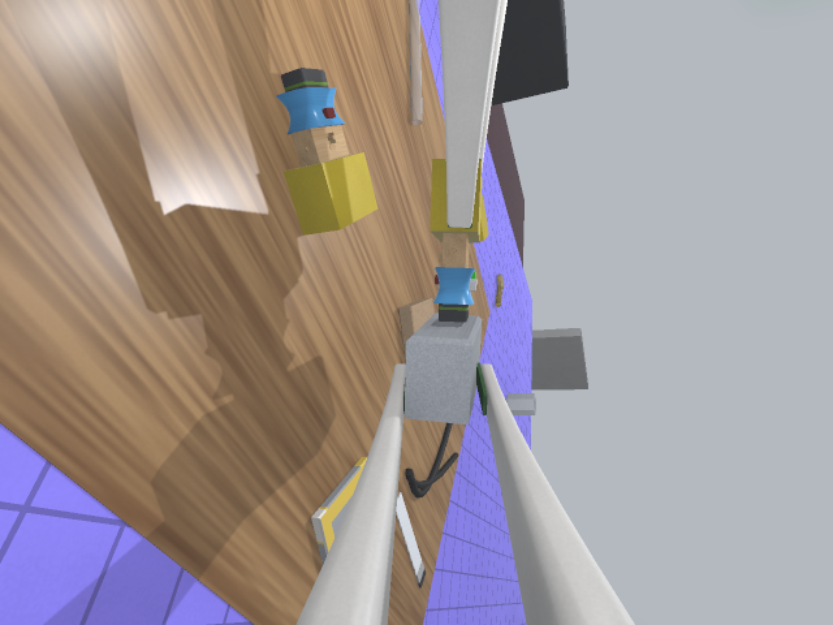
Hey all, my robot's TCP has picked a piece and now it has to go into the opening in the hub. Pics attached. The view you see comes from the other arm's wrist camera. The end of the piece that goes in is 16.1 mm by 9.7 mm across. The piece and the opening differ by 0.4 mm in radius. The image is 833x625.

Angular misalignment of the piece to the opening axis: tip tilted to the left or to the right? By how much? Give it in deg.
0°
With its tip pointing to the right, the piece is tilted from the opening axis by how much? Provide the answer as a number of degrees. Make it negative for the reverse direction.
0
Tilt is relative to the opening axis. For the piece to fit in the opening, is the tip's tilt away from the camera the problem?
No
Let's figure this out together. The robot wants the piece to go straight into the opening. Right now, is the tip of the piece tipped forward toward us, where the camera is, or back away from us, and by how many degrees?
Forward toward us, 6 degrees.
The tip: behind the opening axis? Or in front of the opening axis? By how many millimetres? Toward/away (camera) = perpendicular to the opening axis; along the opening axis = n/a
Can't tell exactly from this view: probably between 4.0 mm in front and 7.0 mm behind. I'd look again from closer, or from another side.
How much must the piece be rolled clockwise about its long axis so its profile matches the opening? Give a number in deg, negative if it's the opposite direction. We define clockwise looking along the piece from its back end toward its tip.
2
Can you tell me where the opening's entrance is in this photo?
(448, 322)
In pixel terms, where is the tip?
(453, 320)
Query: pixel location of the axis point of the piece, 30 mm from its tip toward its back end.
(457, 234)
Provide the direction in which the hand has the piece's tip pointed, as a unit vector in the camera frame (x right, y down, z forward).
[-0.04, 1.00, 0.07]
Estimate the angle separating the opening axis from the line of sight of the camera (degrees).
80°
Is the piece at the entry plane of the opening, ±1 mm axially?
yes
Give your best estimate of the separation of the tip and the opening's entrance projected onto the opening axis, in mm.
1.0 mm
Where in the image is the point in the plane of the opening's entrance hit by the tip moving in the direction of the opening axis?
(453, 323)
